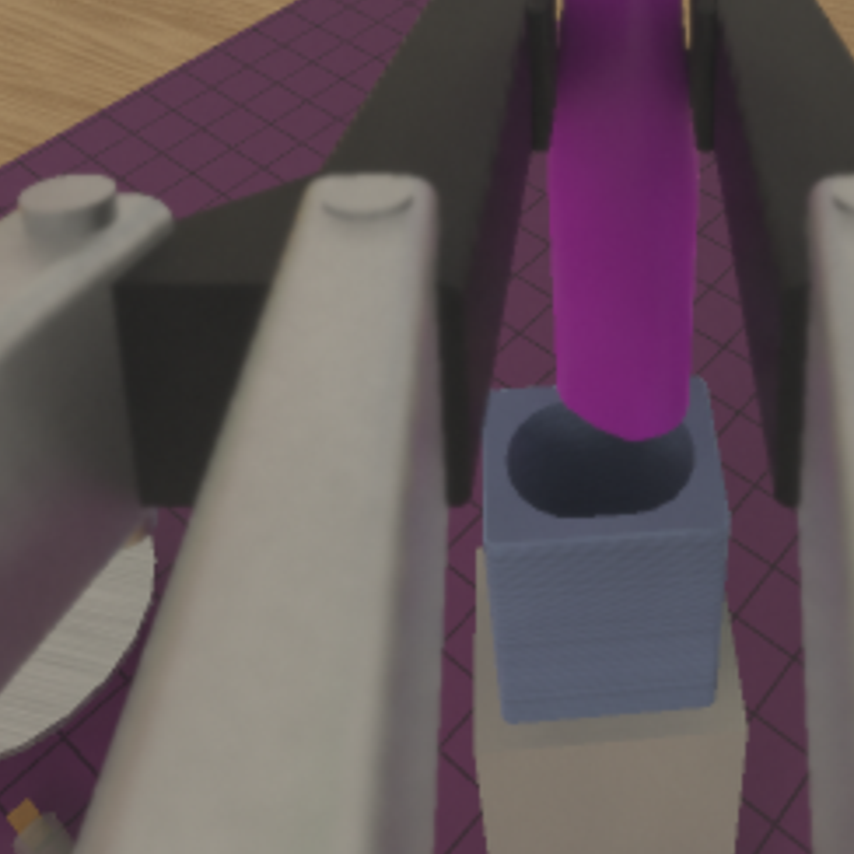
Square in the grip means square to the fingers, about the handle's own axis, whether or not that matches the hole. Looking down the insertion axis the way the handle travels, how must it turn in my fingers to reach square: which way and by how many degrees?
Counterclockwise, 27 degrees
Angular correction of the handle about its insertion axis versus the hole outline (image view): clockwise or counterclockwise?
counterclockwise
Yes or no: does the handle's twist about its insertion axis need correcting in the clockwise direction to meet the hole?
No
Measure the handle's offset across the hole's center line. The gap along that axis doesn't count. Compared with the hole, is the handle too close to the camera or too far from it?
Too far
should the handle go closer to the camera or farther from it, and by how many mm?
closer to the camera, 5.6 mm
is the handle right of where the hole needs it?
yes
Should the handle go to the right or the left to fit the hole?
It should go to the left.
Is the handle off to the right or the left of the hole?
It's off to the right.
